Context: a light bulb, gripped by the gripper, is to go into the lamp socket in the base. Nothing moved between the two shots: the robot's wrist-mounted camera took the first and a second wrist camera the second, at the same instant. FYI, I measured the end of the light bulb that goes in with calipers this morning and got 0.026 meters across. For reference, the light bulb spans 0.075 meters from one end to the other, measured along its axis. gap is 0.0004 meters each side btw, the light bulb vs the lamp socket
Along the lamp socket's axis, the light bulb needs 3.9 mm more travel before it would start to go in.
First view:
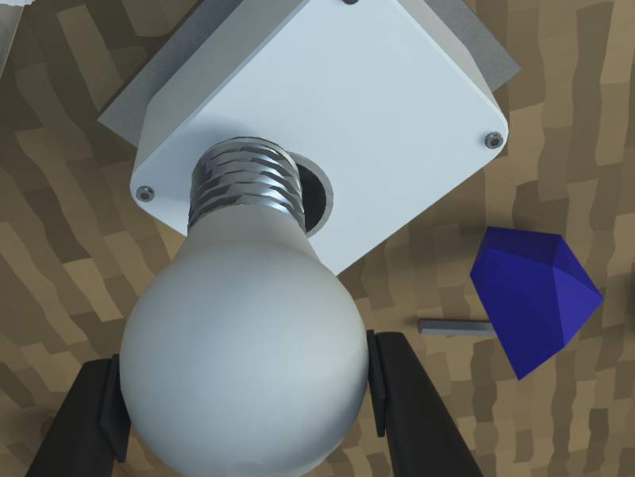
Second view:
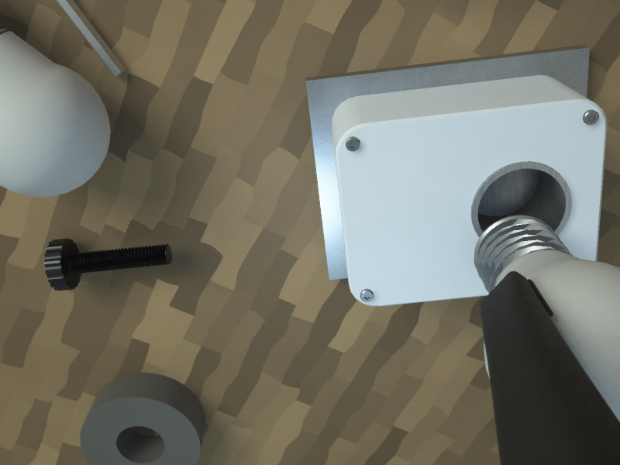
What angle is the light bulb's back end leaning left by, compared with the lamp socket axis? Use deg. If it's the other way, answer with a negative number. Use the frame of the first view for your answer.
0
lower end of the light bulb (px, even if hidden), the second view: (514, 250)
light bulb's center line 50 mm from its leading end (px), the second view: (573, 342)
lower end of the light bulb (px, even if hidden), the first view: (246, 179)
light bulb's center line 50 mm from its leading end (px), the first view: (246, 343)
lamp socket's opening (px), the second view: (521, 209)
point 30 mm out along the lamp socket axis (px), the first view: (276, 288)
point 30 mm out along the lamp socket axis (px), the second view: (555, 253)
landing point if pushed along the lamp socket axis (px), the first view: (247, 169)
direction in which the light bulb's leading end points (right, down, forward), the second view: [0.00, -0.42, 0.91]
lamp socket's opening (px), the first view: (273, 203)
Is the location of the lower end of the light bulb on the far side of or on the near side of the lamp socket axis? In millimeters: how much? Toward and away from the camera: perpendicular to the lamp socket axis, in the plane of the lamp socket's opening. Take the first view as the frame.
near side, 10.4 mm
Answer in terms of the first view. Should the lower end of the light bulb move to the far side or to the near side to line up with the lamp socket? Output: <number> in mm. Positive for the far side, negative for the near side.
+10.4
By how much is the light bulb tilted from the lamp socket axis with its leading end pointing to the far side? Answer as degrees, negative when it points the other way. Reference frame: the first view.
0
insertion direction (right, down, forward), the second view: [0.00, -0.42, 0.91]
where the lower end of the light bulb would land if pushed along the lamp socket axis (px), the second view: (510, 245)
